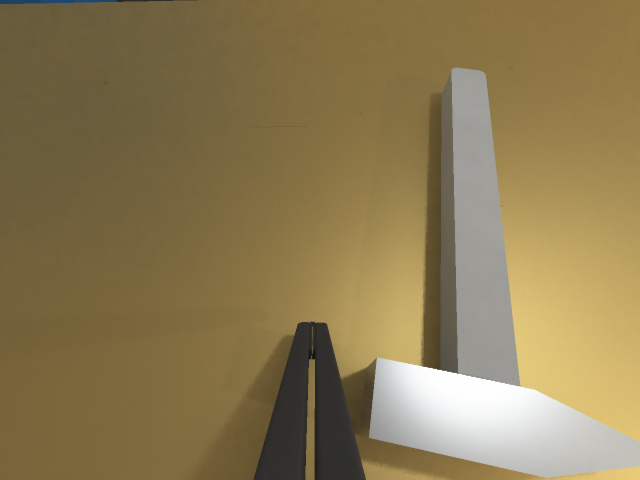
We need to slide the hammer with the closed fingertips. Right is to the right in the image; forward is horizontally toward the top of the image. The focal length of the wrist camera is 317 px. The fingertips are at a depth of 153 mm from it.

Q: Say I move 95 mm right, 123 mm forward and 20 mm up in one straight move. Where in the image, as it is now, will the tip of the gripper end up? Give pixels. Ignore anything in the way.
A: (465, 122)

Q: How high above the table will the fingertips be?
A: 33 mm

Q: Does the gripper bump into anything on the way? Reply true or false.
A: false

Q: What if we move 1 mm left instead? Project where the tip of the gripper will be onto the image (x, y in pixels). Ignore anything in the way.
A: (310, 326)
